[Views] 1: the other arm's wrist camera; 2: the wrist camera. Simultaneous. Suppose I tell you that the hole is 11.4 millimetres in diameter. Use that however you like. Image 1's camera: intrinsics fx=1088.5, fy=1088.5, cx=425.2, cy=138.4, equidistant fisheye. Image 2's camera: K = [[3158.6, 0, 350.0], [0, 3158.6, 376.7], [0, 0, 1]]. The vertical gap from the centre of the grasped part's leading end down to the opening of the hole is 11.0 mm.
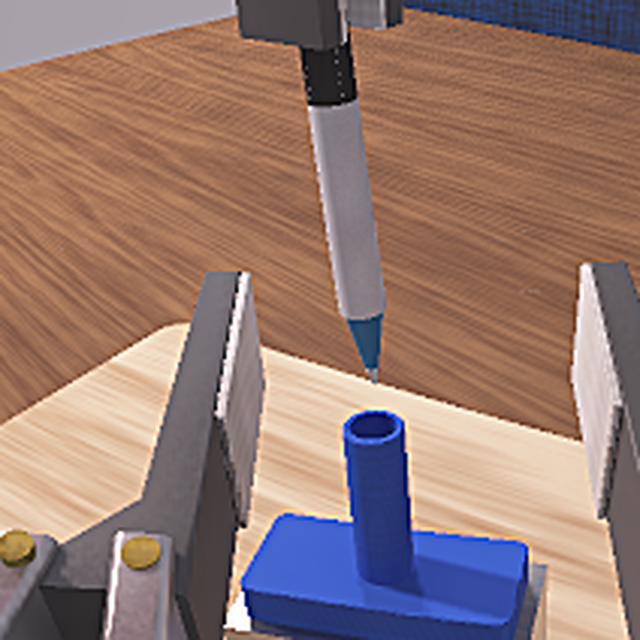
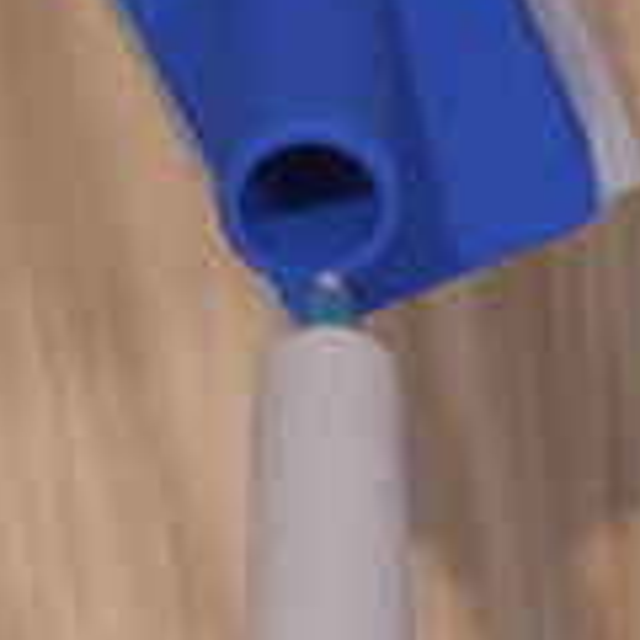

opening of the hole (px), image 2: (309, 206)
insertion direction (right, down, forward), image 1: [0.04, 0.94, 0.33]
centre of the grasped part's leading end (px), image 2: (328, 277)
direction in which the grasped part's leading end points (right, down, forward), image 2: [-0.01, -0.45, 0.89]

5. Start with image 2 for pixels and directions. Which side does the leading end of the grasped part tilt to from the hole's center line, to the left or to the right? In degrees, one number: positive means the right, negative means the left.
+0.8
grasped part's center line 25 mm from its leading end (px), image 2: (328, 429)
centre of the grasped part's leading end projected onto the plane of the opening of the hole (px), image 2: (325, 209)
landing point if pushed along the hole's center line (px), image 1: (377, 423)
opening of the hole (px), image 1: (373, 426)
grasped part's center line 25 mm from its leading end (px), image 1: (359, 286)
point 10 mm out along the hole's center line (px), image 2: (310, 267)

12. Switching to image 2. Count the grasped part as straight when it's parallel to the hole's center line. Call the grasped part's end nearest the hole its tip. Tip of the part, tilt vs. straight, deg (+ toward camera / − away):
-4.3°

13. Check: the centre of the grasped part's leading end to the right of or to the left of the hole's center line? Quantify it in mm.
1 mm right
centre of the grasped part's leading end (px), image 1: (374, 384)
